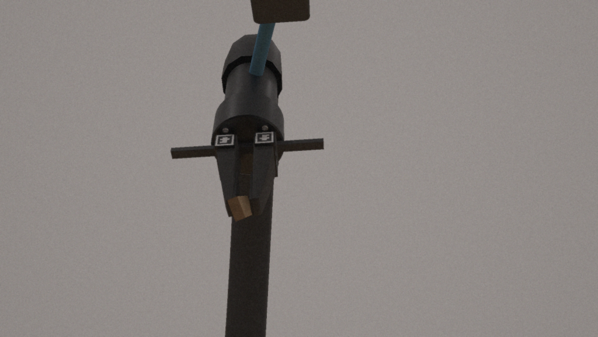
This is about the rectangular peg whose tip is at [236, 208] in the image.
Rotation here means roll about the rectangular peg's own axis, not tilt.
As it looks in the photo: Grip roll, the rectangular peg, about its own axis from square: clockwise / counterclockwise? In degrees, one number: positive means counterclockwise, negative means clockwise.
18
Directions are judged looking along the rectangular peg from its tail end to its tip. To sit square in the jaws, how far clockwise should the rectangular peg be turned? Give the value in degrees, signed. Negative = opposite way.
-18
